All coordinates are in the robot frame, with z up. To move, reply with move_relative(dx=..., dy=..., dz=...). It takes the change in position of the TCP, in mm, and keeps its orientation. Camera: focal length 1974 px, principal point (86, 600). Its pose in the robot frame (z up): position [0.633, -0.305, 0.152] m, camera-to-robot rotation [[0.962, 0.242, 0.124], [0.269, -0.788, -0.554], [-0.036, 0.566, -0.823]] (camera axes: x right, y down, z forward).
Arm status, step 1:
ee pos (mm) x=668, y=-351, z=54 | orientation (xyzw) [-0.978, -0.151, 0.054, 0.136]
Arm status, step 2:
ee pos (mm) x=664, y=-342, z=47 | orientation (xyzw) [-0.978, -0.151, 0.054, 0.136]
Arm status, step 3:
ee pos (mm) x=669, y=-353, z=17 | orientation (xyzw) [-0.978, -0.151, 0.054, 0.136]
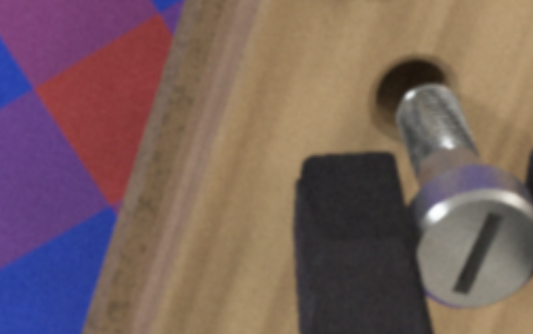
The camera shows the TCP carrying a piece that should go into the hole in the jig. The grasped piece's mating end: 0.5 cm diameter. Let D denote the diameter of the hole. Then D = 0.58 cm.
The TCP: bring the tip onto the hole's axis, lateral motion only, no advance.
move_relative(dx=-1, dy=0, dz=0)
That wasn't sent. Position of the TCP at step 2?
x=664, y=-342, z=47
